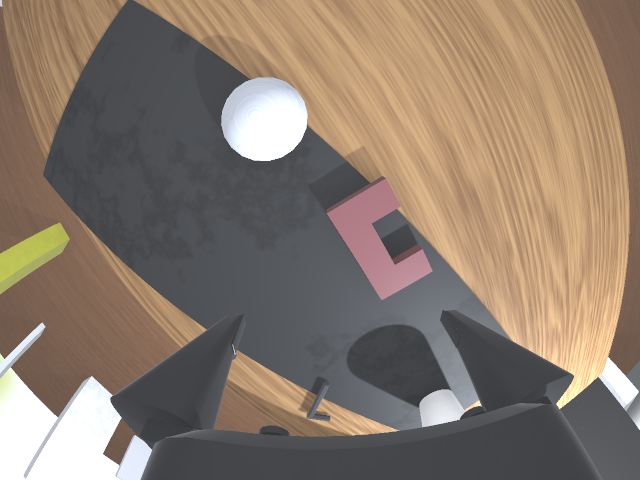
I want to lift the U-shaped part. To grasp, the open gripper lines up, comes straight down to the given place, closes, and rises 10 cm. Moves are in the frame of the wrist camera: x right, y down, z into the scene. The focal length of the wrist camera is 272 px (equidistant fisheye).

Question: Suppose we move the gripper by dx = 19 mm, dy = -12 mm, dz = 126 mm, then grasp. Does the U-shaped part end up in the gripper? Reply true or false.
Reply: false

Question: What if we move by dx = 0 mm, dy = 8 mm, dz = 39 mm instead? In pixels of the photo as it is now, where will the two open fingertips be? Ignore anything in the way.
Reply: [266, 312] and [408, 310]

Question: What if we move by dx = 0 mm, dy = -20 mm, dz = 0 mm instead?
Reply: [242, 263] and [443, 262]

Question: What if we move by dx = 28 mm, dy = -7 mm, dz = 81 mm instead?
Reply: [322, 272] and [428, 270]

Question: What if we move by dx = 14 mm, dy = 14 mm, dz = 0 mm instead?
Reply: [285, 356] and [468, 344]

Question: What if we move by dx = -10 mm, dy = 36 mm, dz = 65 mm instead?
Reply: [260, 344] and [377, 344]

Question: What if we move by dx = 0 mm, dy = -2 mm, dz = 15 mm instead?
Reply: [254, 305] and [426, 302]

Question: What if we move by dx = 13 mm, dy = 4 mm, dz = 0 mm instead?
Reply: [282, 331] and [469, 322]

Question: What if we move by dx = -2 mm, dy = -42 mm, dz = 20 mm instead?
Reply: [252, 208] and [419, 208]
